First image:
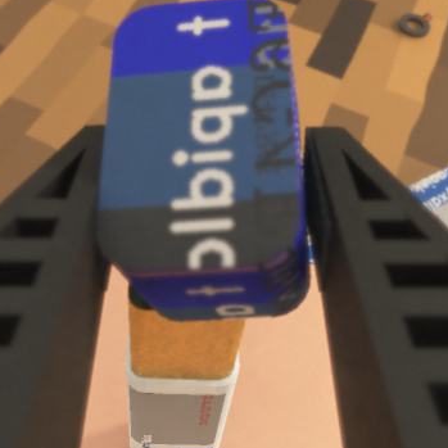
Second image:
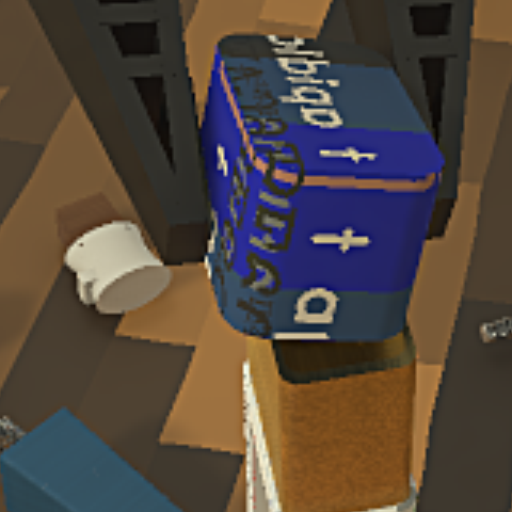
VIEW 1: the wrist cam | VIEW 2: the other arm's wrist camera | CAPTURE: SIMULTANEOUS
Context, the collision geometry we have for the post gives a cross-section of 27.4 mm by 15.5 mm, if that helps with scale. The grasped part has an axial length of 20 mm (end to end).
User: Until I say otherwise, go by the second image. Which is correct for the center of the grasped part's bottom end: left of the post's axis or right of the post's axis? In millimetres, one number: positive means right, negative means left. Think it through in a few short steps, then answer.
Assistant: Lower end at (291, 259), post at (327, 289)
Gap along the axis ≈ 5.5 mm
Pushed straight on, it lands at (291, 295)
Its miss has a component of 35.7 px left
Scale that way ≈ 8.73 px/mm
Offset = 35.7 / 8.73 = 4.1 mm
Answer: -4.1
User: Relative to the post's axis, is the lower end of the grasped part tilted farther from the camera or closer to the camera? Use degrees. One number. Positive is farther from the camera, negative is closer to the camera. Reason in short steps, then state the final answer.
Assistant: If it were straight, the grasped part would be seen about 47° from end-on
It's seen about 60° from end-on
Its rear end leans 60 - 47 = 13° farther from the camera, so its lower end points closer to the camera
Answer: -13
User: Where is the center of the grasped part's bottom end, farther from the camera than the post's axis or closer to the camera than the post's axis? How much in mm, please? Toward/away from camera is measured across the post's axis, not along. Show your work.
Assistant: The second image: lower end at (291, 259), post at (327, 289)
The first image: lower end at (226, 193), post at (192, 215)
Let g be the gap along the axis, d the offset away from the second image's camera, and s the offset to the right in the second image
s ≈ -4.1 mm
In the second image it looks 3.3 mm out along the axis: 0.72 g + 0.7 d + 0.01 s = 3.3
In the first image it looks 3.1 mm out along the axis: 0.53 g - 0.84 d + 0.12 s = 3.1
Solving: g = 5.5 mm, d = -0.8 mm
Answer: 0.8 mm closer
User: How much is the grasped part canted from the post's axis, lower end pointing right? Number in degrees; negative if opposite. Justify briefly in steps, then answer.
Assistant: Lower end at (291, 259)
20 mm back along its center line: (325, 102)
If it were straight, that would be at (289, 121)
The difference has a component of 36.6 px right
At about 9.31 px/mm, that's 36.6 / 9.31 = 3.9 mm
Its rear end leans asin(3.9 / 20) = 11° that way, so its lower end points left
Answer: -11
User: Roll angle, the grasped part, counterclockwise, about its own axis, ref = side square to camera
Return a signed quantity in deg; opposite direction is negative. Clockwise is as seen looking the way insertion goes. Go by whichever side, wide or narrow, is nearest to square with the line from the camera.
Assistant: 18
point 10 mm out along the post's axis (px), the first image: (196, 172)
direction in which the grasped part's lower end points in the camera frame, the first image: [0.15, 0.53, 0.84]
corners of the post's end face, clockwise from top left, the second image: (241, 221), (367, 202), (421, 364), (282, 388)
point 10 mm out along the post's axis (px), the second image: (327, 224)
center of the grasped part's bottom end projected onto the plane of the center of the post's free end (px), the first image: (222, 216)
